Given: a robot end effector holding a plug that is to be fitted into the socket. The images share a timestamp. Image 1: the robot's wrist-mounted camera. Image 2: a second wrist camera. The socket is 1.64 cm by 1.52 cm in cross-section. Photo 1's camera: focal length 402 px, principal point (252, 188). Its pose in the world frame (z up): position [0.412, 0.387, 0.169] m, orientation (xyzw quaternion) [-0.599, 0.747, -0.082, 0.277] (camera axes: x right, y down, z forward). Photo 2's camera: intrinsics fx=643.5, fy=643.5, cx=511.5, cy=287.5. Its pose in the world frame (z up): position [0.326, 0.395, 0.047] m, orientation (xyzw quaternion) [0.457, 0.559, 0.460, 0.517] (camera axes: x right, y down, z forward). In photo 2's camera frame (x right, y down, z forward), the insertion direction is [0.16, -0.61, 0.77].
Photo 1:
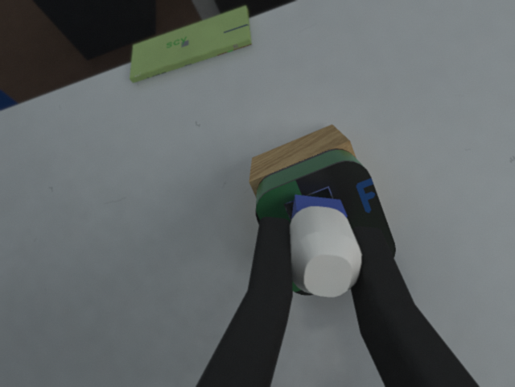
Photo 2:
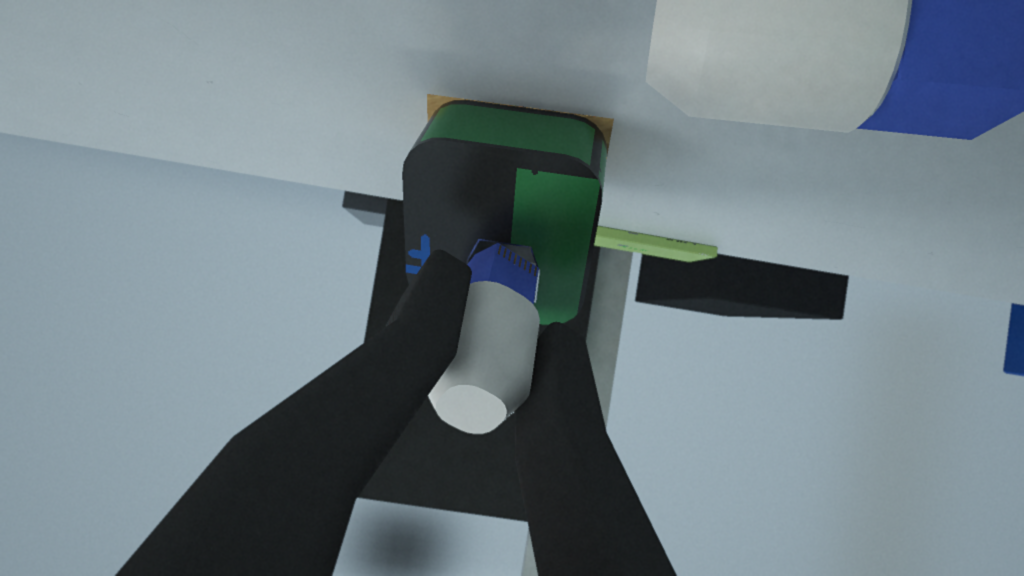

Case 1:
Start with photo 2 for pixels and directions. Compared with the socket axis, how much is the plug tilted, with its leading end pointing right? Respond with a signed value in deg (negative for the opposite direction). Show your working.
Leading end at (501, 275)
30 mm back along its center line: (480, 368)
If it were straight, that would be at (474, 368)
The difference has a component of 5.5 px right
At about 5.16 px/mm, that's 5.5 / 5.16 = 1.1 mm
Its tail end leans asin(1.1 / 30) = 2° that way, so its leading end points left
Answer: -2
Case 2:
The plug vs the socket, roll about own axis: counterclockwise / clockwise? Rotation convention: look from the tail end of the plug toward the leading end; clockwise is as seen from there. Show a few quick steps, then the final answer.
Across its leading end, its midline runs from (472, 257) to (529, 292)
Matched to the socket, that would run from (467, 270) to (535, 279)
So it's rolled about 29° clockwise
Answer: clockwise
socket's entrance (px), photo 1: (313, 214)
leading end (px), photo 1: (314, 216)
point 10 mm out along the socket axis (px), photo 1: (317, 225)
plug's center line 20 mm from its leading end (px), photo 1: (320, 241)
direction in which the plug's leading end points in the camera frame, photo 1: [0.06, -0.32, 0.95]
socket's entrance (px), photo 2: (502, 270)
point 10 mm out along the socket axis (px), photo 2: (494, 297)
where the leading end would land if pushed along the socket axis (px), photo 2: (502, 270)
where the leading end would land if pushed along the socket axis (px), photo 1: (313, 214)
